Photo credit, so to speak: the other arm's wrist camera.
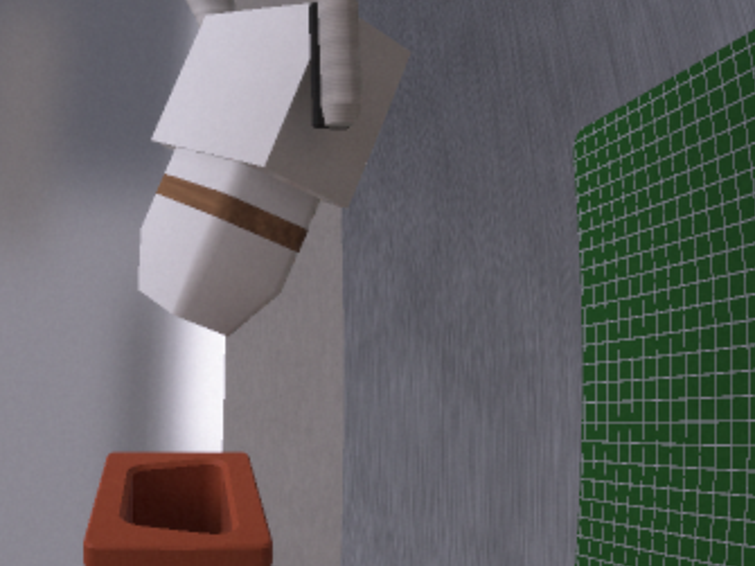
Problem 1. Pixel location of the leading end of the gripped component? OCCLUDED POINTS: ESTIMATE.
[178, 309]
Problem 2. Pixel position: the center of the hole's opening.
[178, 491]
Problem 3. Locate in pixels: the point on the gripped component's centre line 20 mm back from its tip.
[234, 178]
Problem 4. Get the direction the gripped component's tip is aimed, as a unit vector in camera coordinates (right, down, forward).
[-0.40, 0.92, 0.02]
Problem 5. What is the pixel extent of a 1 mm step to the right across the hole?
6.9
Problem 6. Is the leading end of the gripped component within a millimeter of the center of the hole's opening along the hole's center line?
no
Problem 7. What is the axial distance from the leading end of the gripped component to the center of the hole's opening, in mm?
26.8
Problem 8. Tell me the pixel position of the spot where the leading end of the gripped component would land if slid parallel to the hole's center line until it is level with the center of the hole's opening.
[178, 490]
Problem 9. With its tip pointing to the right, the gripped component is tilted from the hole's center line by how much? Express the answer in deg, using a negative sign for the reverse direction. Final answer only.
-23.3
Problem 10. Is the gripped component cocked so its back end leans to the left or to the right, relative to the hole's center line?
right
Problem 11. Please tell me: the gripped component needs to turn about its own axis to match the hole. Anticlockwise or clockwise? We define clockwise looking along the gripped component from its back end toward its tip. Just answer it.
clockwise
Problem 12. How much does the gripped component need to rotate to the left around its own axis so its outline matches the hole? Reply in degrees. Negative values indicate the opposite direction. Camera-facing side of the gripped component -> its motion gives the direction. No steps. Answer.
25.1
